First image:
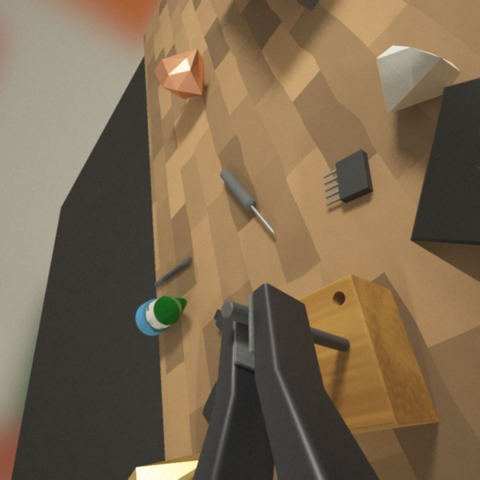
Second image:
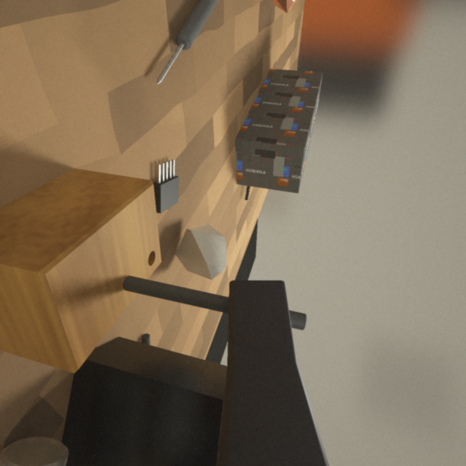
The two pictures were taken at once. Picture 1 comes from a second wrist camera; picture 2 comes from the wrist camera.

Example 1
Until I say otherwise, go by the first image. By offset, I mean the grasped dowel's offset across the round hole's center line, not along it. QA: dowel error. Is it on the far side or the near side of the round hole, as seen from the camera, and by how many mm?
Near side, 7.1 mm
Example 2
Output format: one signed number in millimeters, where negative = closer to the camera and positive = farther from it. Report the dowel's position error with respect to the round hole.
-7.1
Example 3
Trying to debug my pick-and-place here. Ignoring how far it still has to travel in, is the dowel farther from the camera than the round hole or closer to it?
Closer
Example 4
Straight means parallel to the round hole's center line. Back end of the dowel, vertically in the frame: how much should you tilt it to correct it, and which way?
4.1°, down
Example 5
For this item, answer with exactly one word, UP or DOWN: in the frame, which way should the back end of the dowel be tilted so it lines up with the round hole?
DOWN
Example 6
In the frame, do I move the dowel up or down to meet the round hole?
up
